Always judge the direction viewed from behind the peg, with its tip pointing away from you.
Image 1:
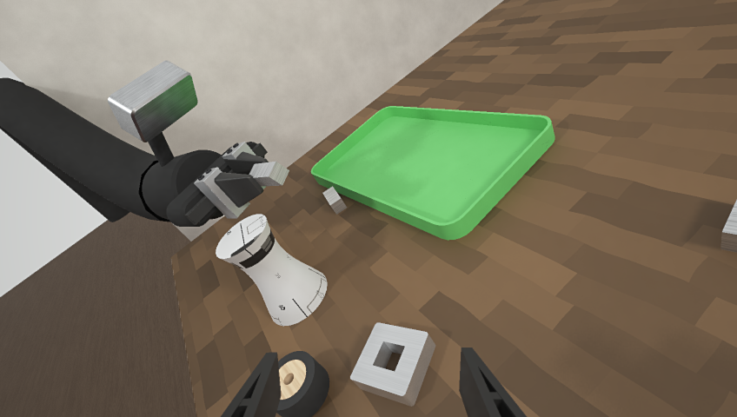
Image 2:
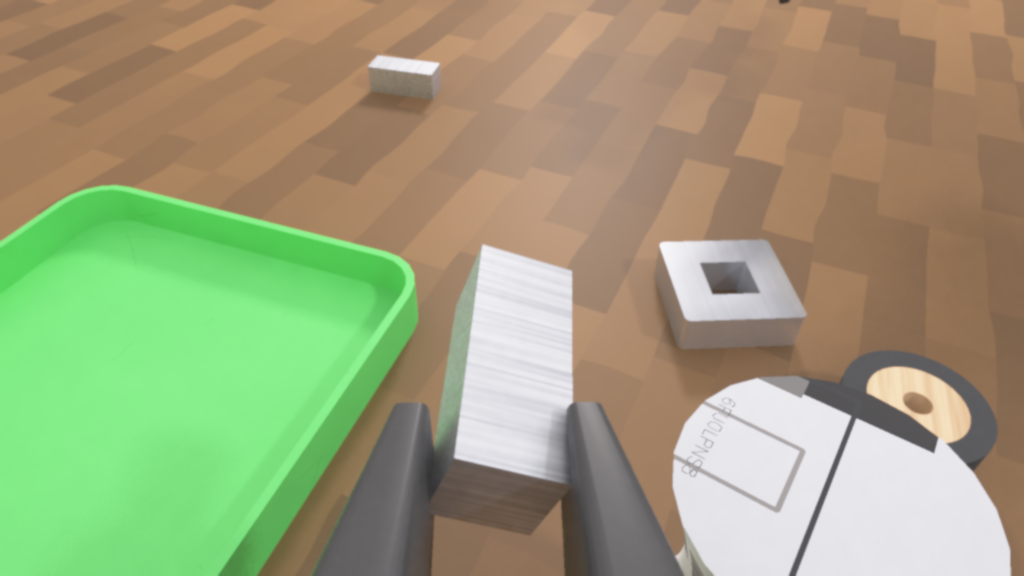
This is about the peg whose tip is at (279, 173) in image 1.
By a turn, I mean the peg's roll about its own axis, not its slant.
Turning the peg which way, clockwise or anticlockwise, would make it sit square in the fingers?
anticlockwise
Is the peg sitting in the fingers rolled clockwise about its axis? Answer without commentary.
yes
